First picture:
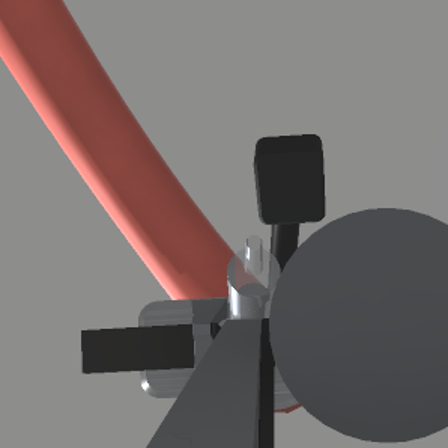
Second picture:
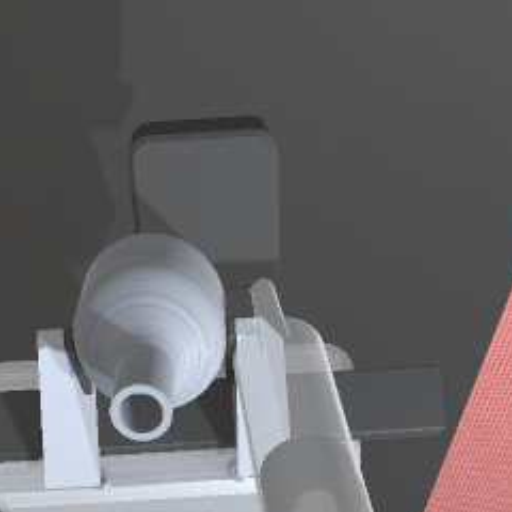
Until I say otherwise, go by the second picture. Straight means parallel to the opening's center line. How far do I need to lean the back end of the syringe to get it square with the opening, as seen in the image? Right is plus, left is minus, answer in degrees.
-6°

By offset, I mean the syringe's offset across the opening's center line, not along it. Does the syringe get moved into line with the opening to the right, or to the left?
left

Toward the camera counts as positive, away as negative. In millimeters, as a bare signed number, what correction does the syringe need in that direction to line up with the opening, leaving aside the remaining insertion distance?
-25

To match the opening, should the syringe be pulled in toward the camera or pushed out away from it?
Pushed out

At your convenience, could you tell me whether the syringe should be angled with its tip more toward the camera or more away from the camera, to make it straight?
Away

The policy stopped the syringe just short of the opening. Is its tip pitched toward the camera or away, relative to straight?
Its tip is pitched toward the camera.
